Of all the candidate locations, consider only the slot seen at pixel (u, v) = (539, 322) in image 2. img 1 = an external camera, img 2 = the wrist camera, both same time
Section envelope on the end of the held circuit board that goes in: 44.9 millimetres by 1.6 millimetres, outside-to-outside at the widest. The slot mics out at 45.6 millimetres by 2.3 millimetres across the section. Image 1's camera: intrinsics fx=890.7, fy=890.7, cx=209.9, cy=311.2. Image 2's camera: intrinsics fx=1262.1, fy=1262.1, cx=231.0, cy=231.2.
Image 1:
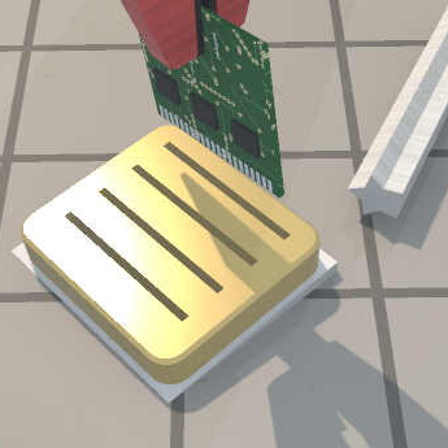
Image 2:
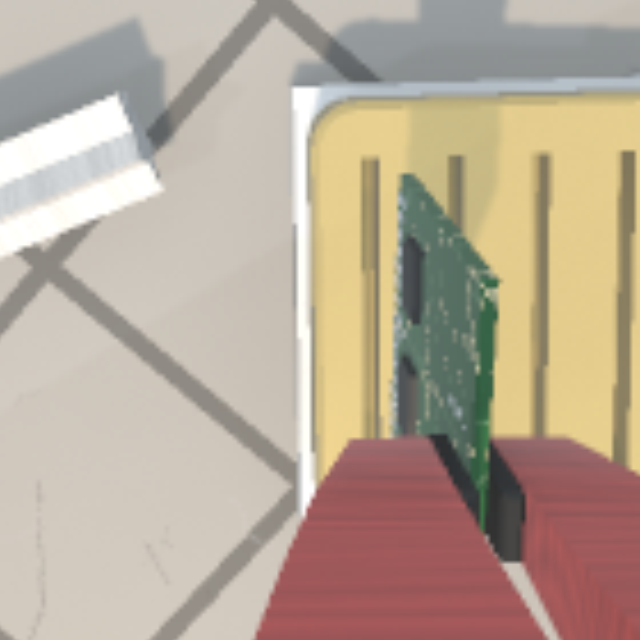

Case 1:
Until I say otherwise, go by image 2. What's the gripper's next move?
Tilt the held circuit board's tail end 6° toward the top of the picture, pivoting on its leading end. Shift the held circuit board 21.0 mm to the right. Then push it straight in.
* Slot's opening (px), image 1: [158, 237]
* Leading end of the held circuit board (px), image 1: [218, 152]
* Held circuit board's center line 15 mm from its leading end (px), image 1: [209, 104]
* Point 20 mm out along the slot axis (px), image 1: [148, 183]
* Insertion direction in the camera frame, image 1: [0.06, 0.55, 0.83]
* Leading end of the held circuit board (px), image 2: [399, 352]
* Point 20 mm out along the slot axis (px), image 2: [582, 363]
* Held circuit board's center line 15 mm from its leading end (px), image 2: [421, 400]
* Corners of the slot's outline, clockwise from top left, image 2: [533, 153], [550, 152], [545, 484], [529, 484]
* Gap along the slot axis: 14.9 mm
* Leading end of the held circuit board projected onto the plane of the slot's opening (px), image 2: [383, 323]
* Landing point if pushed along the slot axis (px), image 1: [221, 193]
